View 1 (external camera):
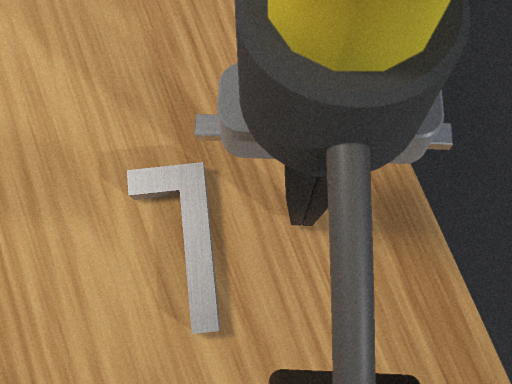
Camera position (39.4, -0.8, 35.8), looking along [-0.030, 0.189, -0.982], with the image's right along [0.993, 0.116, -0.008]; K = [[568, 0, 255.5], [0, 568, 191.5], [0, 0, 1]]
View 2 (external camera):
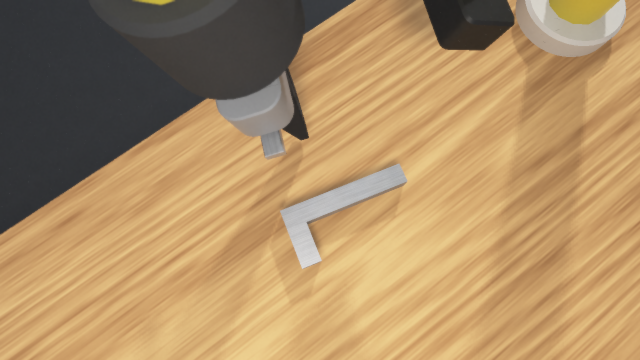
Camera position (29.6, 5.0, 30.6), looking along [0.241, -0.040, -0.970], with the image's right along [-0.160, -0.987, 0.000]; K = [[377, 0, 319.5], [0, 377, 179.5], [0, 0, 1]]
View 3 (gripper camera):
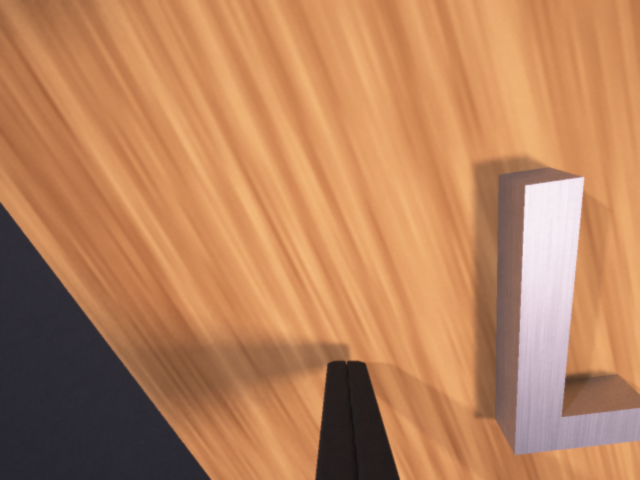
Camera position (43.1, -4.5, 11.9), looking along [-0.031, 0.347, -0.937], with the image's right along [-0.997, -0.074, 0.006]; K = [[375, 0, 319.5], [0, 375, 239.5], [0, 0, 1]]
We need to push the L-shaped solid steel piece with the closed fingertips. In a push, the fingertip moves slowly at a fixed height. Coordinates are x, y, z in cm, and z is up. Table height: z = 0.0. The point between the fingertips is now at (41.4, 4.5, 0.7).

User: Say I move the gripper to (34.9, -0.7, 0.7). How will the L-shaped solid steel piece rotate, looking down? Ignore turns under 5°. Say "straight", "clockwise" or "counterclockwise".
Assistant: clockwise
